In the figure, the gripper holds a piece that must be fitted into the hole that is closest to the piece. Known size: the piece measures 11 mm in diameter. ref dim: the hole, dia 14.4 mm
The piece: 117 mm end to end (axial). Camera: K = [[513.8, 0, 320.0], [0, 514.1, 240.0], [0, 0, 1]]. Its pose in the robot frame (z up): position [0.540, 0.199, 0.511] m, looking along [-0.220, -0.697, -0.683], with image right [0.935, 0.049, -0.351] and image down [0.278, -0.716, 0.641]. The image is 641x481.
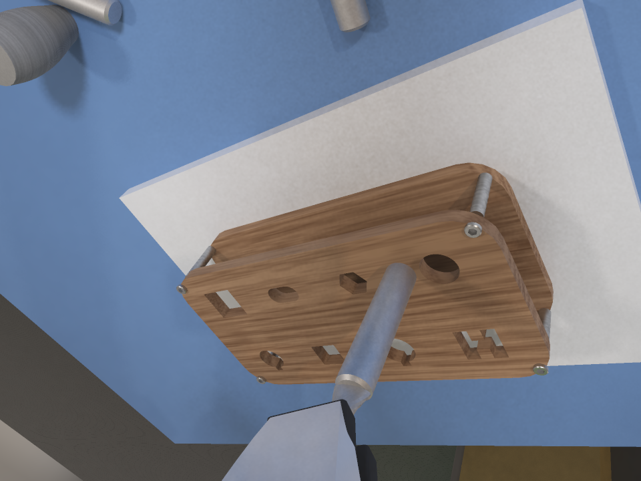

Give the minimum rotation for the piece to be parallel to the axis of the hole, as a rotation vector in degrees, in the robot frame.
[5, 2, 0]
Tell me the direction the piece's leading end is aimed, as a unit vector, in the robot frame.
[0.03, -0.08, -1.00]
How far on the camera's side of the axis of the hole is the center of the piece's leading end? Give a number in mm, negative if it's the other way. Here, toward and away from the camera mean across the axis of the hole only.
0.2
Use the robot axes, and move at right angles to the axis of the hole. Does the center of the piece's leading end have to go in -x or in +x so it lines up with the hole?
+x
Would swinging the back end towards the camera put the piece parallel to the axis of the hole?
No
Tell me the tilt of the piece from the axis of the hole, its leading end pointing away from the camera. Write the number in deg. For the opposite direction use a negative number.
5
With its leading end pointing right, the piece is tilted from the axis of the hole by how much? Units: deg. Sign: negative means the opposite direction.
2
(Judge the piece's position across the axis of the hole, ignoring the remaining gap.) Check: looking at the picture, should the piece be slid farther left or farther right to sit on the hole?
Farther right
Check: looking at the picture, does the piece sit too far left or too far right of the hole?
Too far left
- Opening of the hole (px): (439, 269)
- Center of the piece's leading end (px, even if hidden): (401, 273)
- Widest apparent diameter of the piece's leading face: 25 px
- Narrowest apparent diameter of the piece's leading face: 18 px
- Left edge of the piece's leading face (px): (389, 269)
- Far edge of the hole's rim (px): (434, 282)
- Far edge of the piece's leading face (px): (399, 282)
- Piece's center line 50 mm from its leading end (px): (355, 384)
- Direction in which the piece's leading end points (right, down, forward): [0.38, -0.57, 0.73]
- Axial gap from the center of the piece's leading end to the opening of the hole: 7.7 mm
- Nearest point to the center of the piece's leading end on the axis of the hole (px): (434, 284)
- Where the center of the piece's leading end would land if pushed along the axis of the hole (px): (406, 258)
